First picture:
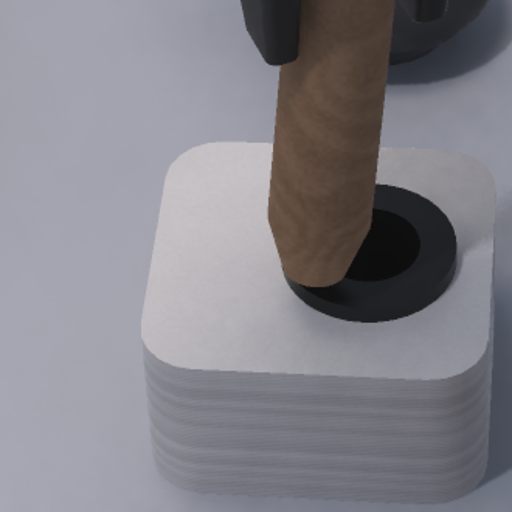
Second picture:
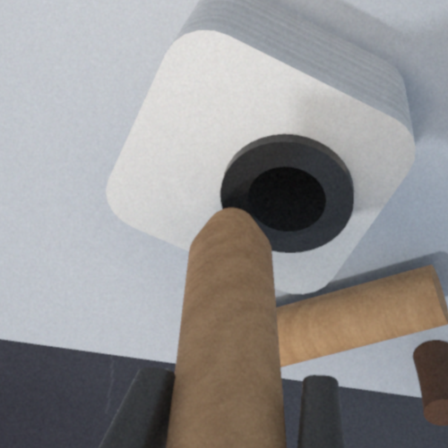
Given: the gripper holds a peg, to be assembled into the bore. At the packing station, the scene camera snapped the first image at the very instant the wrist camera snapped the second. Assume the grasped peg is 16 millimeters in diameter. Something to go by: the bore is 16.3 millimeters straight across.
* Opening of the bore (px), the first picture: (368, 244)
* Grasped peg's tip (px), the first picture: (314, 267)
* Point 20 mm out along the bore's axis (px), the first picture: (366, 152)
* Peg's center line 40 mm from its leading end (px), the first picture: (335, 55)
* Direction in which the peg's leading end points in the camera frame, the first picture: [-0.06, 0.85, 0.53]
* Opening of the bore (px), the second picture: (286, 200)
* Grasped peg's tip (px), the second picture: (231, 228)
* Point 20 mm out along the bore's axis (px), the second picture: (277, 262)
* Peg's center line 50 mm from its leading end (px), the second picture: (227, 423)
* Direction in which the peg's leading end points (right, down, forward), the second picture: [-0.10, -0.41, 0.91]
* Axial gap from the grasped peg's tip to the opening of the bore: 4 mm
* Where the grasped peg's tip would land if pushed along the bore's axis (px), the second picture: (233, 217)
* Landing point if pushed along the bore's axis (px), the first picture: (315, 285)

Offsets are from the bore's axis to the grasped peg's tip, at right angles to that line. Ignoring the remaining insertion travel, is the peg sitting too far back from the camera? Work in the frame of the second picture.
Yes.

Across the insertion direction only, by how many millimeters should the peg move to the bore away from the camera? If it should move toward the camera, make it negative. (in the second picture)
-7 mm

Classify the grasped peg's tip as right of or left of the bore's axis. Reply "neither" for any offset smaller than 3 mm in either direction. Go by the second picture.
Left

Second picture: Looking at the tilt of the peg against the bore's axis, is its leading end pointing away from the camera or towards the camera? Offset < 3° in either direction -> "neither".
Away

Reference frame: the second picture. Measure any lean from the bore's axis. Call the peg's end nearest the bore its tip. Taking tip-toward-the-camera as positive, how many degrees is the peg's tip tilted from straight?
-6 degrees
